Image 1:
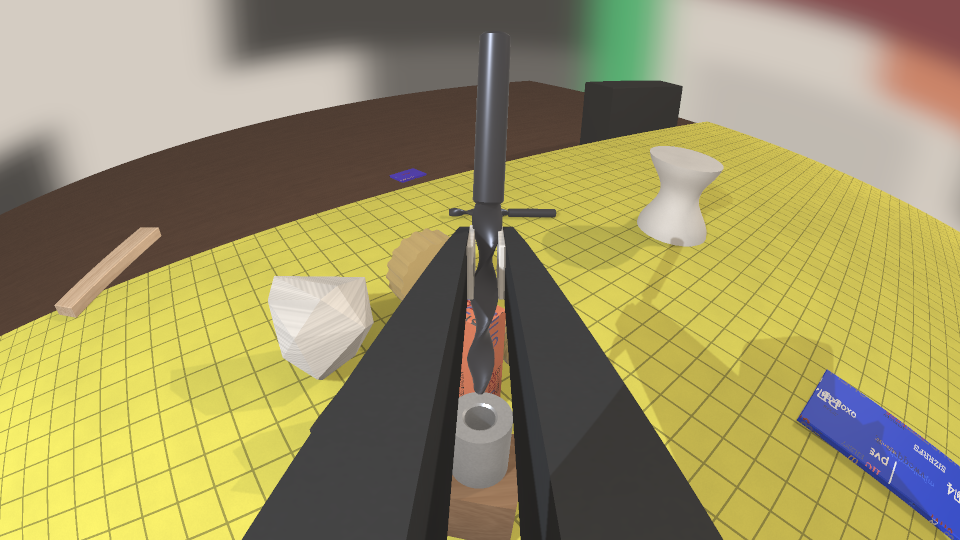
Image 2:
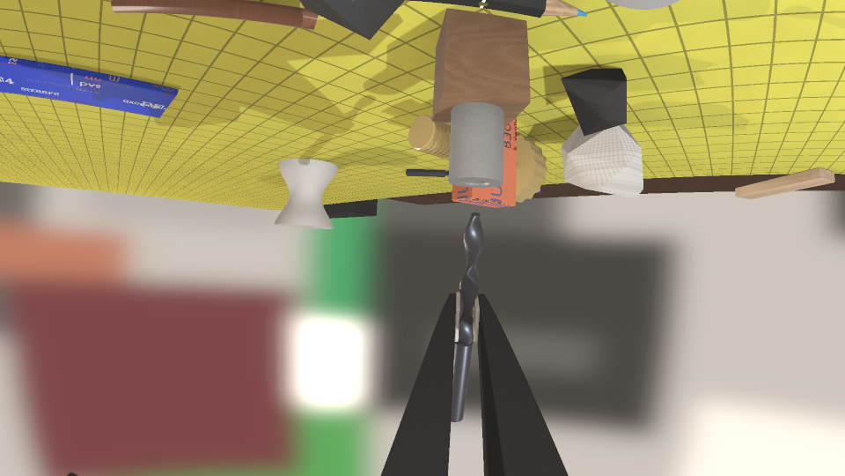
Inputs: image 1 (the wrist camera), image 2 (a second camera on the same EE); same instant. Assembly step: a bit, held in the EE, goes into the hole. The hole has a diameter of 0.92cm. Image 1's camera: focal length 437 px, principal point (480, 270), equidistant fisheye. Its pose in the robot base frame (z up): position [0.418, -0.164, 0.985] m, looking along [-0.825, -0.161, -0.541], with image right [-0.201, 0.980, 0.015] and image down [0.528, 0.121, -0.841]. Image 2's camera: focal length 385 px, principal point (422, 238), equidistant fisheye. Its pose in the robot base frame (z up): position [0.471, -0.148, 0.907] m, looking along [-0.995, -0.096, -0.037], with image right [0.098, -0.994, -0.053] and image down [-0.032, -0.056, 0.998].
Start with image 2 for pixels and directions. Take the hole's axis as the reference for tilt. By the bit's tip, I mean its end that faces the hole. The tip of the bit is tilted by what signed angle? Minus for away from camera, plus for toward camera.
+17°
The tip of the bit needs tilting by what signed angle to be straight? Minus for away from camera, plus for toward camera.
-17°
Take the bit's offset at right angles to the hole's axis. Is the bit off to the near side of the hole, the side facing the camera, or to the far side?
far
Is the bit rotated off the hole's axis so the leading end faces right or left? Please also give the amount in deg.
right, 2 deg
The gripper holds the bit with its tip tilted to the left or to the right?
The tip is tilted to the right.
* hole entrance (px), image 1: (480, 416)
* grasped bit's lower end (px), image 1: (479, 387)
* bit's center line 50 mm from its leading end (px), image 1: (487, 207)
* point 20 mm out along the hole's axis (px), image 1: (481, 370)
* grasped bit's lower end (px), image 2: (475, 214)
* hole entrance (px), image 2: (475, 182)
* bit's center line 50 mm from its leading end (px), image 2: (464, 337)
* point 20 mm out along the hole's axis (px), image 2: (473, 238)
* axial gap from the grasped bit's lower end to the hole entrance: 11.1 mm
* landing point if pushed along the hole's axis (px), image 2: (476, 183)
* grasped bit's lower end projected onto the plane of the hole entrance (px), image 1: (478, 411)
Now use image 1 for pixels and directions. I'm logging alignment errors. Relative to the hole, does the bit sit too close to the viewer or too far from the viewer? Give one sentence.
It sits too far from the viewer.
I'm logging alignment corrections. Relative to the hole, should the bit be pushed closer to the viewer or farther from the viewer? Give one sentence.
It should be pushed closer to the viewer.
